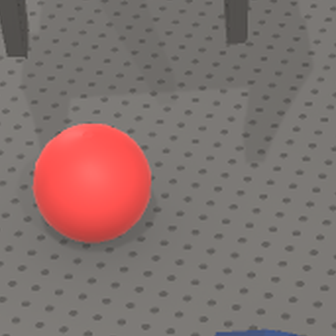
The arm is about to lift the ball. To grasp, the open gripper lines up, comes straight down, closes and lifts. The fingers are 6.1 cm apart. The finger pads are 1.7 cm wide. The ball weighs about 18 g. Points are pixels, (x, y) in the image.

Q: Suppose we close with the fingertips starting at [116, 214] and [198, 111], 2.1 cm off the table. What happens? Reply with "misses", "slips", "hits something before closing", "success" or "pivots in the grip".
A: hits something before closing
